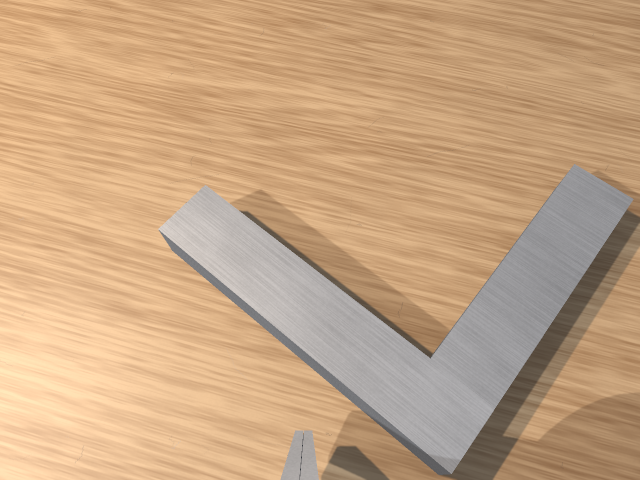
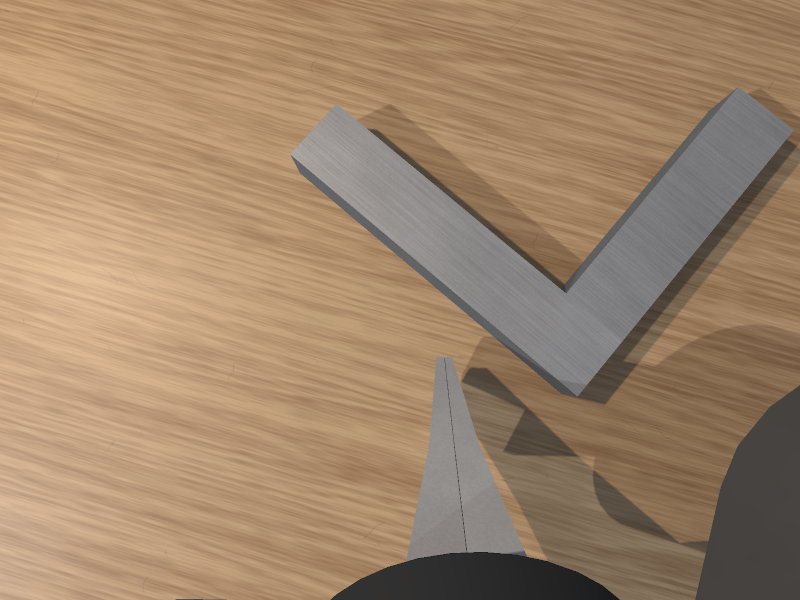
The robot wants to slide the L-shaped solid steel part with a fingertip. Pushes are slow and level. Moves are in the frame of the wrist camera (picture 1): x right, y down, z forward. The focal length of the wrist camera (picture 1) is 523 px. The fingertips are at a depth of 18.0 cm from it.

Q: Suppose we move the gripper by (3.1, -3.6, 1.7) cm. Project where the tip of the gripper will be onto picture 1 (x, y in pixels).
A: (388, 336)

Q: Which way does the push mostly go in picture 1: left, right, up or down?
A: up

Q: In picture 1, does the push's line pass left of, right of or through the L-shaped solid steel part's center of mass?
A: Through it

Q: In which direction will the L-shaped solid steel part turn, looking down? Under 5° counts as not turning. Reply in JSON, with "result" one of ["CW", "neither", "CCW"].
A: {"result": "neither"}

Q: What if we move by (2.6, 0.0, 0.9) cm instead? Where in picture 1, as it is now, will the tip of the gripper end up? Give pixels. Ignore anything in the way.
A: (377, 441)

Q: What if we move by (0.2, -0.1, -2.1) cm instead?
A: (309, 475)

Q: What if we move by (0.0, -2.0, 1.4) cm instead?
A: (305, 380)

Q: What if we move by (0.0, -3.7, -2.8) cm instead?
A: (301, 360)

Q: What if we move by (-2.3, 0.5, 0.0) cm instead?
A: (236, 466)
